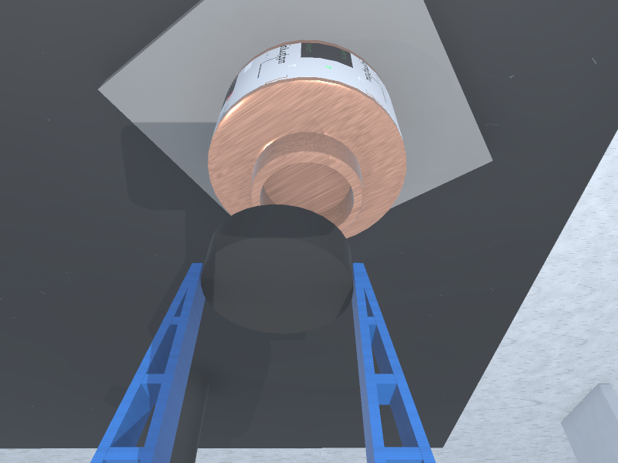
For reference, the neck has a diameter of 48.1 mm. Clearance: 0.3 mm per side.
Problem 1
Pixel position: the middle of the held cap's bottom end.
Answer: [280, 258]
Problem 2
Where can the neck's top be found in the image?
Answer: [306, 201]
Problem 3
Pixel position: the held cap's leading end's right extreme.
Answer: [350, 261]
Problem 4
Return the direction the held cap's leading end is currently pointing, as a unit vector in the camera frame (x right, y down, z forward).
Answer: [0.03, -0.69, 0.73]
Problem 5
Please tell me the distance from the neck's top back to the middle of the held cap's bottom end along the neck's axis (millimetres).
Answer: 27.9 mm
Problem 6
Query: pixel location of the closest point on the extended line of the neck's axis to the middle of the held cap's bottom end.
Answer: [306, 249]
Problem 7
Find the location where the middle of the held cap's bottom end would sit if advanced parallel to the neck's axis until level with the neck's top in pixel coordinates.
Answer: [284, 210]
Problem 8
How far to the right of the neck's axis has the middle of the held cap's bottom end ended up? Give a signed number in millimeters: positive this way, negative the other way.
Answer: -9.5
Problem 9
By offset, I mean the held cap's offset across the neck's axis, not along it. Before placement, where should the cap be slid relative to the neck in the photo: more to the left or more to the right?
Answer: It should be slid more to the right.
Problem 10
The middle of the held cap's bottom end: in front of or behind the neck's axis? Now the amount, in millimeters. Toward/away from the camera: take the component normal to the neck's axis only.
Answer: Behind, 5.2 mm
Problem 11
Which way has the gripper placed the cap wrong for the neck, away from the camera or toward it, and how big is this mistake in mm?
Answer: Away from the camera, 5.2 mm.
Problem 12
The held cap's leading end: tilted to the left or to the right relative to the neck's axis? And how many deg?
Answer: Right, 1.2 degrees
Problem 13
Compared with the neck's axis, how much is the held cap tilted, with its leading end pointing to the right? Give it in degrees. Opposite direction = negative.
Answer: 1.2
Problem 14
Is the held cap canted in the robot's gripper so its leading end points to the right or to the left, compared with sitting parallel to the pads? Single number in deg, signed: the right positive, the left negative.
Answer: 1.5
